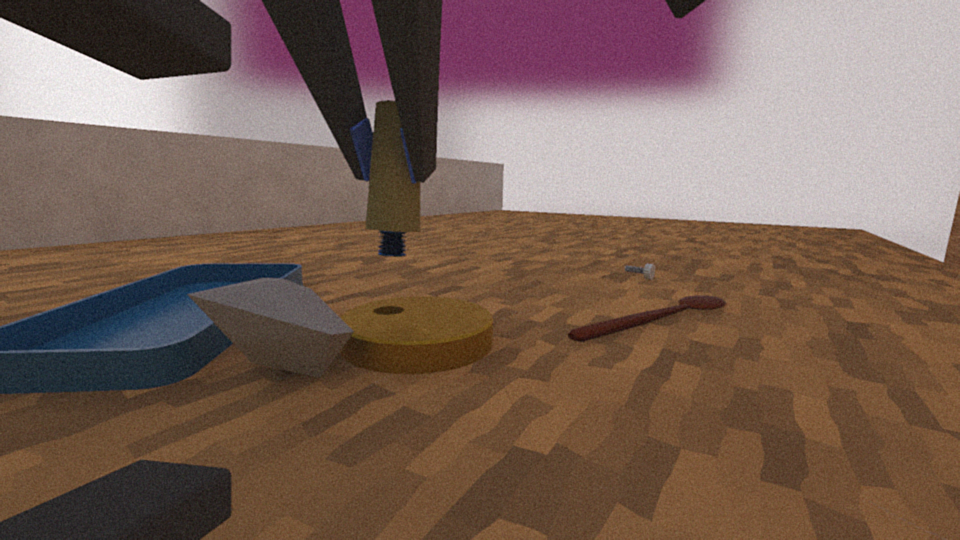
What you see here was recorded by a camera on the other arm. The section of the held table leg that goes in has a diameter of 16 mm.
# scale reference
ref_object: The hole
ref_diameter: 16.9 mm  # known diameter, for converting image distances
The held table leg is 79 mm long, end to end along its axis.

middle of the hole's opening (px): [388, 310]
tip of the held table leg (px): [392, 255]
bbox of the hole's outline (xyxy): [373, 306, 404, 314]
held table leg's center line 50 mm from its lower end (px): [395, 162]
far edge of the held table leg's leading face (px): [391, 254]
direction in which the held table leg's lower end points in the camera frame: [-0.07, 0.99, 0.11]
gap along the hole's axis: 3.00 cm
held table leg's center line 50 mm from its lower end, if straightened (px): [389, 162]
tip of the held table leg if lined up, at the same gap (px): [387, 256]
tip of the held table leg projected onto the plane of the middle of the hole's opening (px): [393, 307]

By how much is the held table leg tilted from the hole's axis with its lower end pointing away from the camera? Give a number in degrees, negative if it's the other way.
-4

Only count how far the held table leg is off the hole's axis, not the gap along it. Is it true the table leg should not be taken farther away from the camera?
Yes

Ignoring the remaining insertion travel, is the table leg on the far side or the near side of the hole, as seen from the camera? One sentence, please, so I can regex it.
It is on the far side.

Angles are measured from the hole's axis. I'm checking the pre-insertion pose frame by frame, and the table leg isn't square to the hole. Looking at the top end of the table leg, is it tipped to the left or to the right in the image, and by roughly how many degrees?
To the right, about 4°
